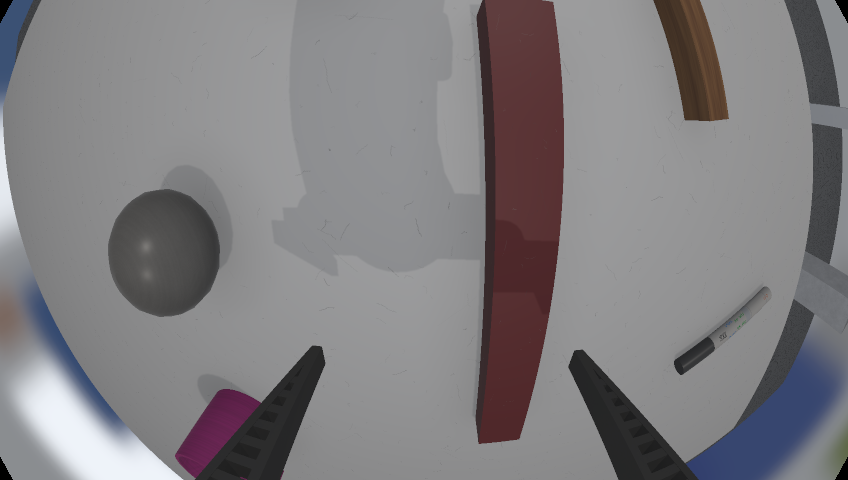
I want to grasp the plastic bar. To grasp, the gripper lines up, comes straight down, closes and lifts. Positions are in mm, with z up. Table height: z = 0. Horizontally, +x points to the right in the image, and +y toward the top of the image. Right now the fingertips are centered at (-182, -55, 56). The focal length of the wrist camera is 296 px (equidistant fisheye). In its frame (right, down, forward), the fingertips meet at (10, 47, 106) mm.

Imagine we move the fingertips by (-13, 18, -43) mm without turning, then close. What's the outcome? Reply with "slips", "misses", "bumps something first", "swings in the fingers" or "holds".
bumps something first

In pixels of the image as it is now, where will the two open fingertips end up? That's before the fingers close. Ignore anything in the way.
(320, 268) and (522, 276)
